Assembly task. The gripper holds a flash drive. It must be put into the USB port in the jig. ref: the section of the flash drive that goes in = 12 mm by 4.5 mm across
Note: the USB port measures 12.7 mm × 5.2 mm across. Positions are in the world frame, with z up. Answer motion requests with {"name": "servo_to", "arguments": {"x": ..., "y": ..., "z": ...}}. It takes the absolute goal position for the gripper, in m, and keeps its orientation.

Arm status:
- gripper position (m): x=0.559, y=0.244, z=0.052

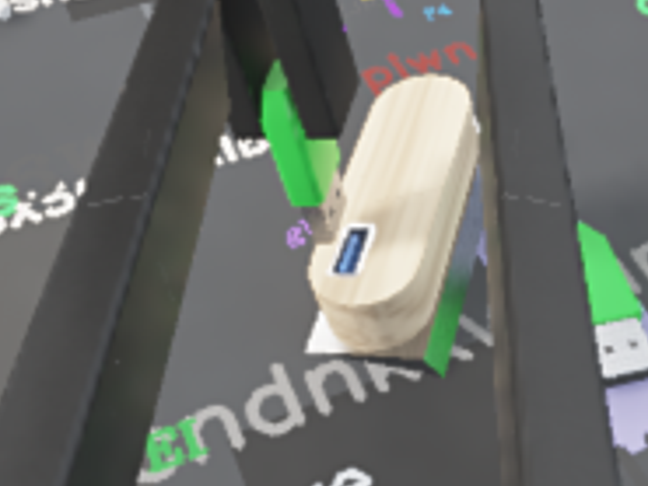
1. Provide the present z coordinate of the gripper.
0.052

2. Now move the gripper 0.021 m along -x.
{"name": "servo_to", "arguments": {"x": 0.538, "y": 0.244, "z": 0.052}}
